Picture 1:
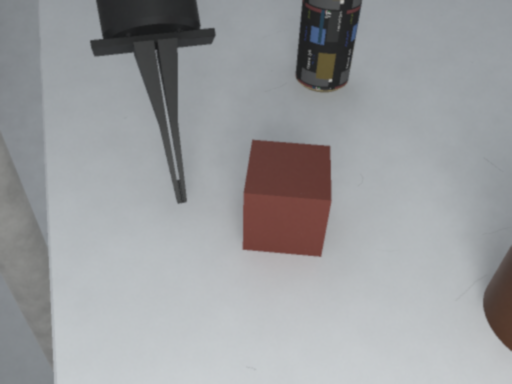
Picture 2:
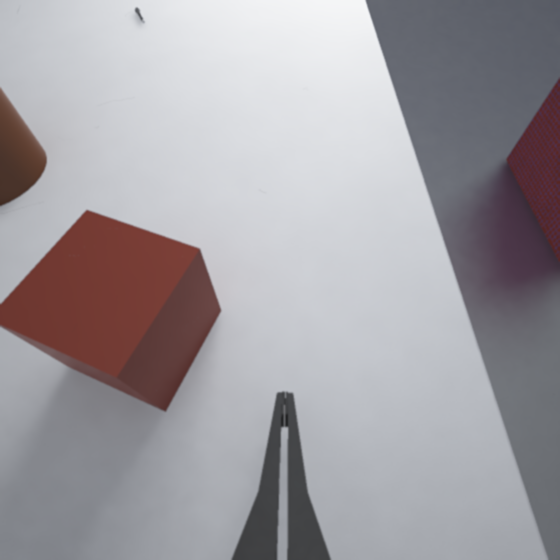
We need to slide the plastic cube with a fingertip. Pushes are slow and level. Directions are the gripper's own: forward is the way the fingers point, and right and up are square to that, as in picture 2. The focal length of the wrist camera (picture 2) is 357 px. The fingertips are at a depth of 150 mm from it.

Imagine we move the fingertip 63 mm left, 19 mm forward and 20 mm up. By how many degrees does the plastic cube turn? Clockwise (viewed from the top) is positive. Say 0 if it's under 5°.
0
